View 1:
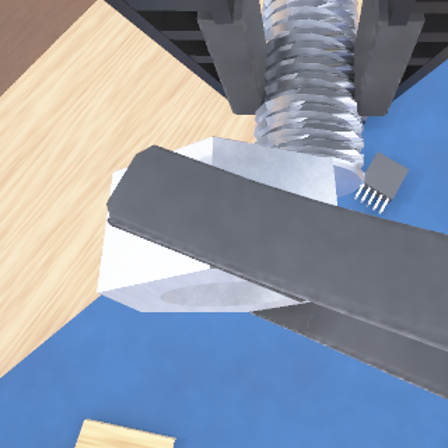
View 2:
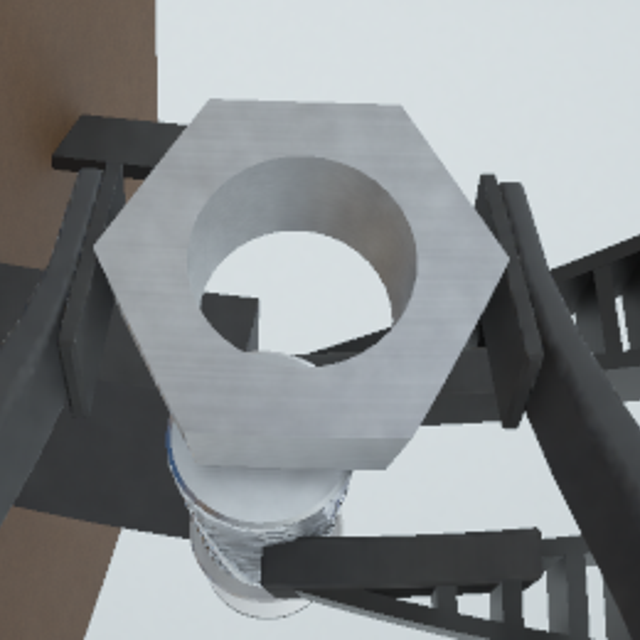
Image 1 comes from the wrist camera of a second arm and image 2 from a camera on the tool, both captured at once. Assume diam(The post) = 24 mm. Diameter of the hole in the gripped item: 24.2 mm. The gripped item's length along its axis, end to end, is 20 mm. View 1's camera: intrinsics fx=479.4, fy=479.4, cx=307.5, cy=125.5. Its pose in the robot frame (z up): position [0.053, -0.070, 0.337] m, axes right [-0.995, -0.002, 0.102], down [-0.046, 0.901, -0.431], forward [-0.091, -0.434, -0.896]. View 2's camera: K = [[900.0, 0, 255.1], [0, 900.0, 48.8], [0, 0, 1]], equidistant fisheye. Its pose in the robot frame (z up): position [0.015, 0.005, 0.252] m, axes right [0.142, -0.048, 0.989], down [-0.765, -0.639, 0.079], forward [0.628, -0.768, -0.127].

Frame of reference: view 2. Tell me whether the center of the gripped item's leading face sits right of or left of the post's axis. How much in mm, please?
right, 4.0 mm

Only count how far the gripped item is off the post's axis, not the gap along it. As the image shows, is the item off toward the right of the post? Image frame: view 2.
Yes

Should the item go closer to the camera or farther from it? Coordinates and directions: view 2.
Closer

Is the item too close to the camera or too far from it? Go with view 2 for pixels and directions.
Too far

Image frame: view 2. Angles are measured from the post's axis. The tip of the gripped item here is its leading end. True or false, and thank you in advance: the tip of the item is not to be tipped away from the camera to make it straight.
True

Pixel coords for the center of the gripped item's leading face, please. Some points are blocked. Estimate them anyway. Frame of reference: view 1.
(232, 186)

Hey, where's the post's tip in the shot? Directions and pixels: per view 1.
(308, 183)

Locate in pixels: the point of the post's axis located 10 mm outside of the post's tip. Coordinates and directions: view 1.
(307, 231)

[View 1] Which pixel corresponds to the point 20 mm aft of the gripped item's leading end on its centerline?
(231, 293)

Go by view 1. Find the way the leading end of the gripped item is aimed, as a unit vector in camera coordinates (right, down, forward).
[-0.07, -0.88, 0.47]

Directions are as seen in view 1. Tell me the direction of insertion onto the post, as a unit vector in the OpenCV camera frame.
[0.01, -0.89, 0.46]

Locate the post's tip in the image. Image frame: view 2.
(261, 435)

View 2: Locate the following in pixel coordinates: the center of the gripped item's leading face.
(295, 318)

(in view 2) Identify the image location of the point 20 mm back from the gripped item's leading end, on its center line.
(302, 258)

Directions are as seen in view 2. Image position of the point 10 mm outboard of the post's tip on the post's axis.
(260, 412)

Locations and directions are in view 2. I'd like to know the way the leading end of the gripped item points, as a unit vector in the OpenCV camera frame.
[0.00, 0.58, 0.81]

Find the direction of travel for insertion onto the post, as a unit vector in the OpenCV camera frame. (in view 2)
[0.02, 0.65, 0.76]

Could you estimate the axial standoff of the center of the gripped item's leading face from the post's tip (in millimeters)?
2.3 mm

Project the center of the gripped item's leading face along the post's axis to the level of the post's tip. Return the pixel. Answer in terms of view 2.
(295, 325)

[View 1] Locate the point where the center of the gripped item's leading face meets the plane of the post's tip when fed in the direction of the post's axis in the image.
(233, 176)

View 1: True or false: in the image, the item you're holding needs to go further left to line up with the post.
False

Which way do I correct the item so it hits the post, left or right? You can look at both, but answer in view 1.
right
